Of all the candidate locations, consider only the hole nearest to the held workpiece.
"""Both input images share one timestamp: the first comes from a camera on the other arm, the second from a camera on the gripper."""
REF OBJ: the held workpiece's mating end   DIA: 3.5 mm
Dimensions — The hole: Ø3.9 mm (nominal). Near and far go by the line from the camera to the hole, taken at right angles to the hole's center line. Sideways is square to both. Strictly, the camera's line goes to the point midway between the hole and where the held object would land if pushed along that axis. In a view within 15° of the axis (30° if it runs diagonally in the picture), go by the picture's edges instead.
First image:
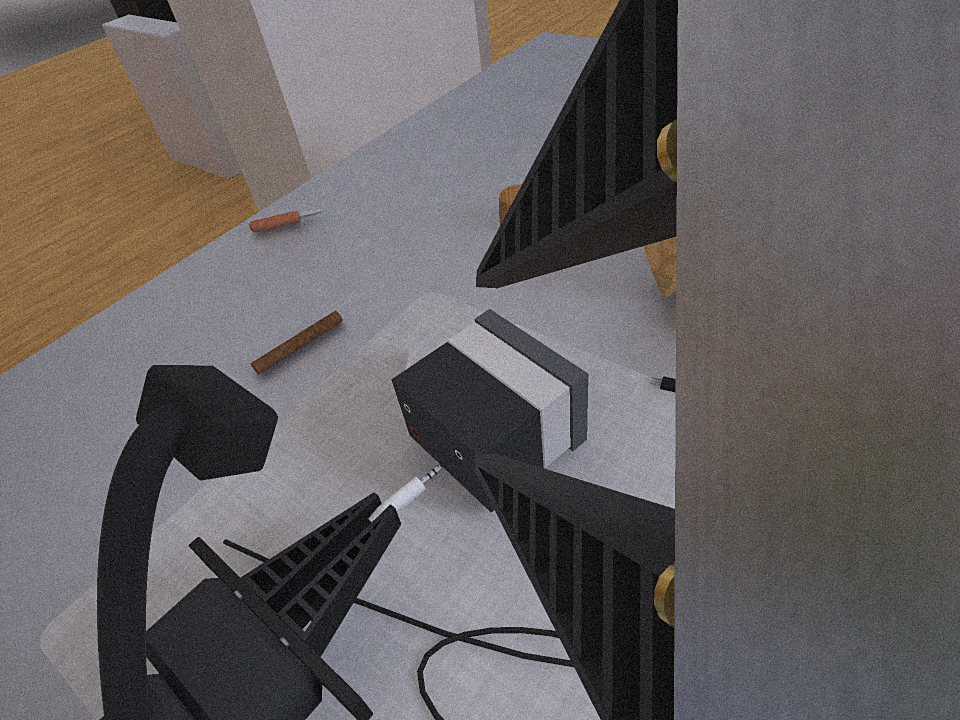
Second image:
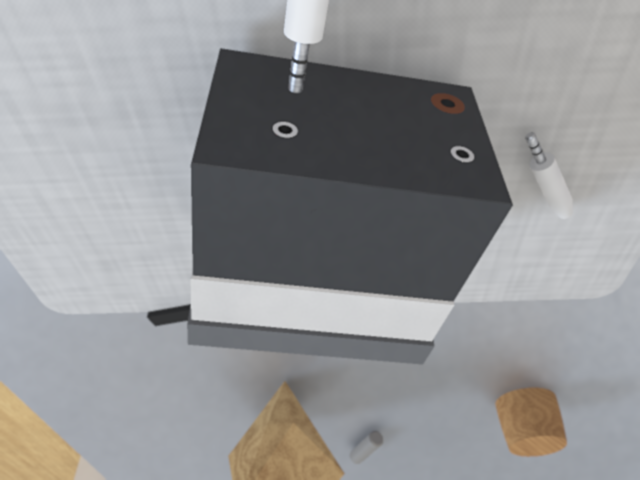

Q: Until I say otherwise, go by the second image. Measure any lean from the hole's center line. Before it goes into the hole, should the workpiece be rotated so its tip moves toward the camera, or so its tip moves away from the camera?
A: It should be rotated so its tip moves away from the camera.
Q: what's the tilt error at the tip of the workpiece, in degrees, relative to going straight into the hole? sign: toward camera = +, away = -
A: +1.8°
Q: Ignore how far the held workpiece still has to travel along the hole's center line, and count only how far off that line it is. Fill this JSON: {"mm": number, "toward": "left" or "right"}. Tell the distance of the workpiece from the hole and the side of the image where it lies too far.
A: {"mm": 1, "toward": "right"}
